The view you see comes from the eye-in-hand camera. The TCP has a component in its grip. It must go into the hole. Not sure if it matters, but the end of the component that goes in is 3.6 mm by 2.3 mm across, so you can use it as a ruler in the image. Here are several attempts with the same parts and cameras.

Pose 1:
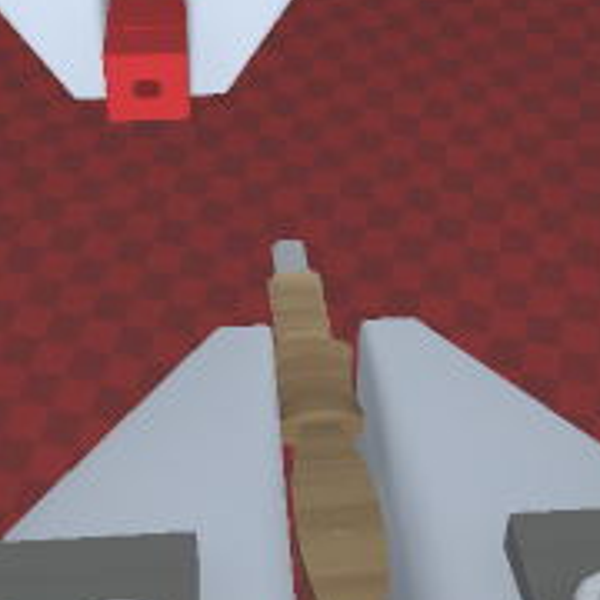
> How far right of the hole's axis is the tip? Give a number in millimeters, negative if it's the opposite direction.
16
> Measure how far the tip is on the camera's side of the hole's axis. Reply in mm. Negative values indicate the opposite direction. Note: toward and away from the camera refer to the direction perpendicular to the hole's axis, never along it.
-5

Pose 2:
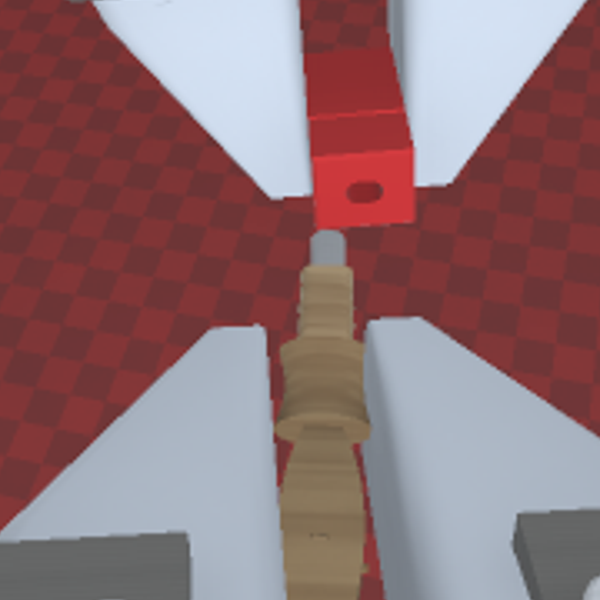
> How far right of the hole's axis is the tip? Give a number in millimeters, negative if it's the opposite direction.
-5
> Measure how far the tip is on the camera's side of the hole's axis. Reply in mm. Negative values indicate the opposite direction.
-5

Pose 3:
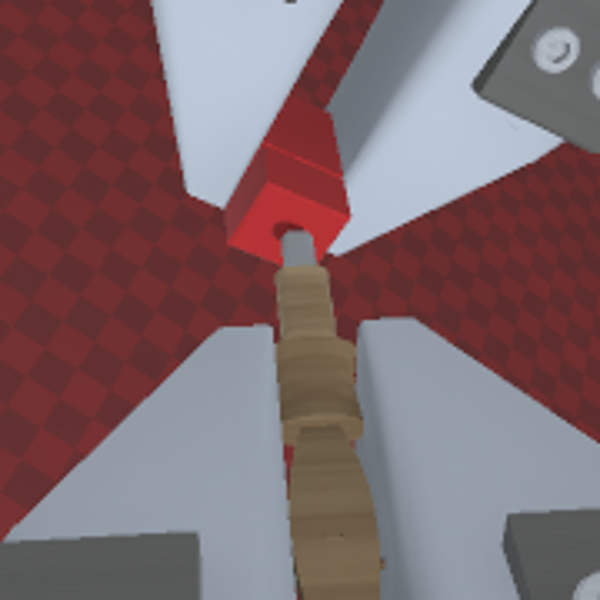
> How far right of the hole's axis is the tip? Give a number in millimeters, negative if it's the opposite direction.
1
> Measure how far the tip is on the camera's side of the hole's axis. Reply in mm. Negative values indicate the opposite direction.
1

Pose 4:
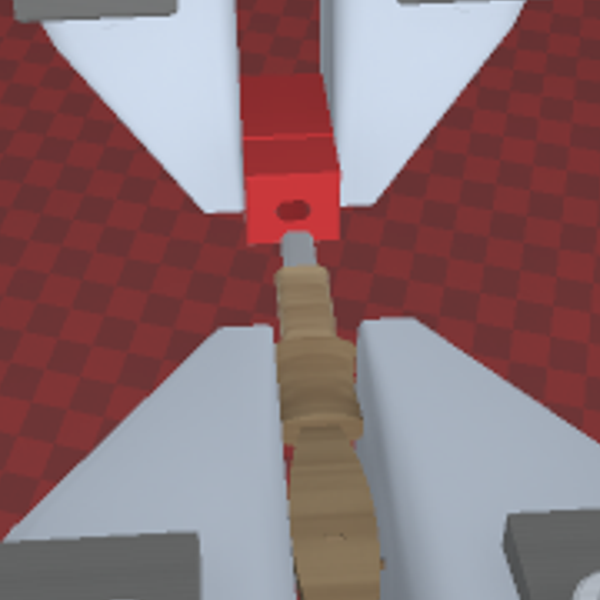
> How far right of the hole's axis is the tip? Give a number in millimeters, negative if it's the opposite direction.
0
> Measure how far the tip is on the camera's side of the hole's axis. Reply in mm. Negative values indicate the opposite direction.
0

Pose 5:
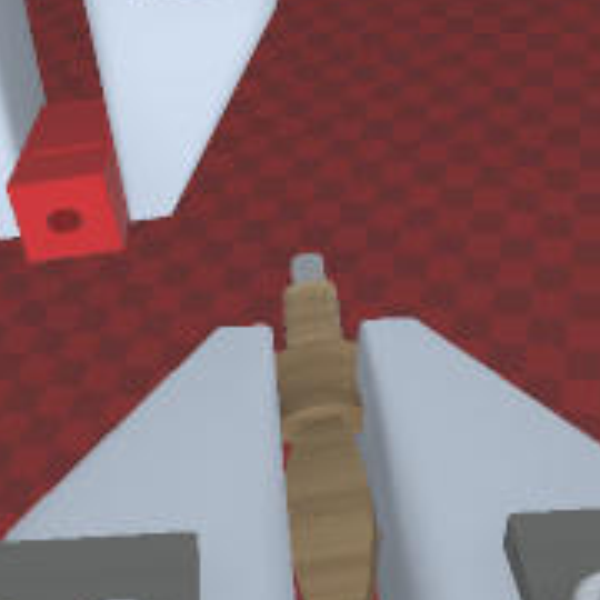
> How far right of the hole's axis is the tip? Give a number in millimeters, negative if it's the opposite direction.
27
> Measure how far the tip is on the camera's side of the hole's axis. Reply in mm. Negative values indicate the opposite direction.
-2

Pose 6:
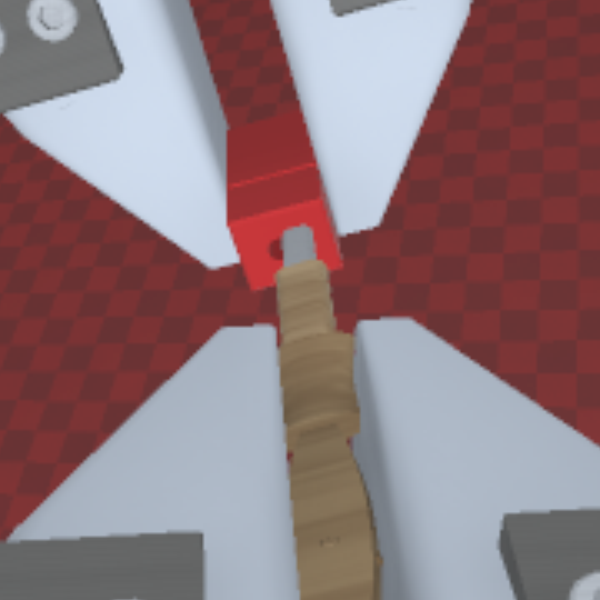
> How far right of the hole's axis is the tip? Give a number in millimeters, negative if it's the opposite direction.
1
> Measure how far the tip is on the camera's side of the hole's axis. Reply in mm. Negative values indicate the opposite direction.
2

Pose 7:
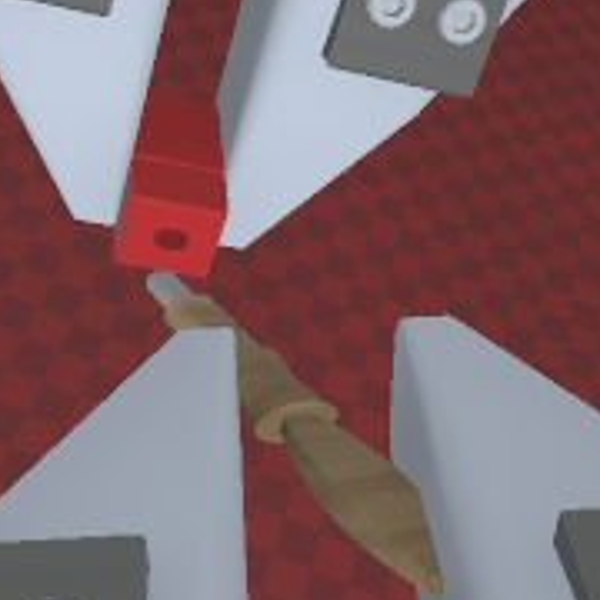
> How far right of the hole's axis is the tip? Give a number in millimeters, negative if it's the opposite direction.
-1
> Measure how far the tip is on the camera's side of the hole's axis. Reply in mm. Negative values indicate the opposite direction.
-2
